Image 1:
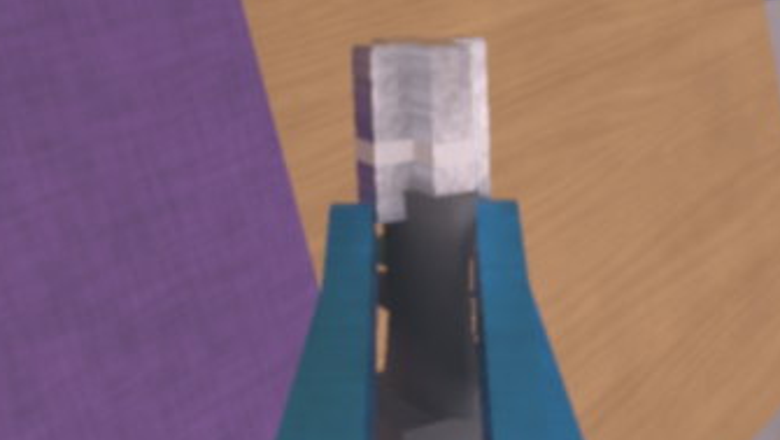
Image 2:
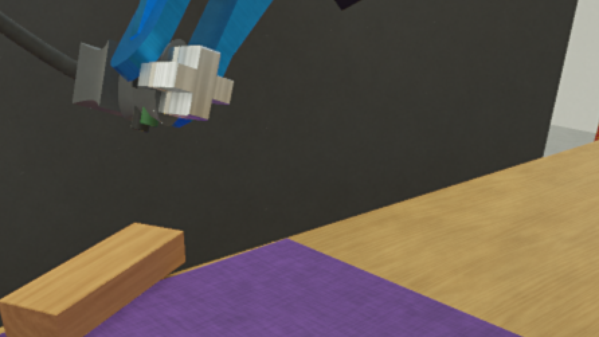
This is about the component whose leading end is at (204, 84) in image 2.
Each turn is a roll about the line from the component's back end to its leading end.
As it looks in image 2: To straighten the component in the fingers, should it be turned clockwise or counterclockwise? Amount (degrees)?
clockwise, 28.1 degrees
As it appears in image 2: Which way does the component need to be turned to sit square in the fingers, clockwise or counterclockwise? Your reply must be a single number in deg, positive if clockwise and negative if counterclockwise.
28.1
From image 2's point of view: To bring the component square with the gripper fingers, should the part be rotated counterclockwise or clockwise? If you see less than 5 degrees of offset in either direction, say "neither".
clockwise
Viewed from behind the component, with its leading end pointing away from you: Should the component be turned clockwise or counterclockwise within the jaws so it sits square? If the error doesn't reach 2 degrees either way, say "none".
counterclockwise
